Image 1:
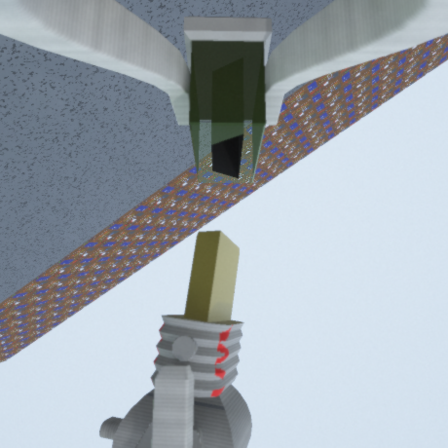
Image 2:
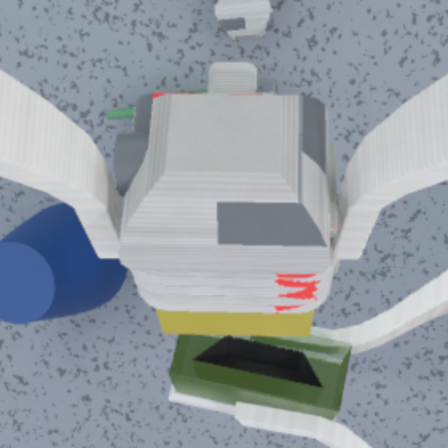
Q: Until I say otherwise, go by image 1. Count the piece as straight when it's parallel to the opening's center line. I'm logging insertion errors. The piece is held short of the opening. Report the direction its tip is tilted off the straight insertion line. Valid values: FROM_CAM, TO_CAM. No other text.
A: TO_CAM
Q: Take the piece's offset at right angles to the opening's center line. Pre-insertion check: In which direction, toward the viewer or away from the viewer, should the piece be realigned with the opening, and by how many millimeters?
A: Toward the viewer, 5.4 mm
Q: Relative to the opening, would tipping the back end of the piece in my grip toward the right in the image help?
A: Yes
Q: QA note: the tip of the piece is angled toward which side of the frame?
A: Right
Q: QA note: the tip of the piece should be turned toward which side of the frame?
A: Left
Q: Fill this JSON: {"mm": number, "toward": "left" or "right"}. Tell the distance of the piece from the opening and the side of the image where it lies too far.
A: {"mm": 1.7, "toward": "left"}
